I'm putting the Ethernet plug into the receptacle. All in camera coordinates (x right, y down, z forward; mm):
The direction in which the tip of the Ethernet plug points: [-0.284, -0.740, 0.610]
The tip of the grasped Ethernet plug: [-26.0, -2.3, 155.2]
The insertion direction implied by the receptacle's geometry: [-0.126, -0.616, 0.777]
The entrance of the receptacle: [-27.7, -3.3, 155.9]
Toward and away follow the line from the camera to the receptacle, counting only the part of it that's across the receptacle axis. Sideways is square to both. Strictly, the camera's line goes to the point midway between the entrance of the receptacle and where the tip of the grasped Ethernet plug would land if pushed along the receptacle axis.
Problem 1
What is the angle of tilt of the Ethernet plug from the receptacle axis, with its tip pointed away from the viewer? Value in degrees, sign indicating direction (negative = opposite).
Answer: -11

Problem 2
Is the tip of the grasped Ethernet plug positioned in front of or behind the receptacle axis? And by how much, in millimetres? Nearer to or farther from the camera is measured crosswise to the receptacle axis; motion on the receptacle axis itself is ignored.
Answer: behind, 0.1 mm

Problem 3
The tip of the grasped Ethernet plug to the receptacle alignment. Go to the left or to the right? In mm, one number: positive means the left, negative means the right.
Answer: 1.5

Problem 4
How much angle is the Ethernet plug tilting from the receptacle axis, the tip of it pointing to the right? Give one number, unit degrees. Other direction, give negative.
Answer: -11
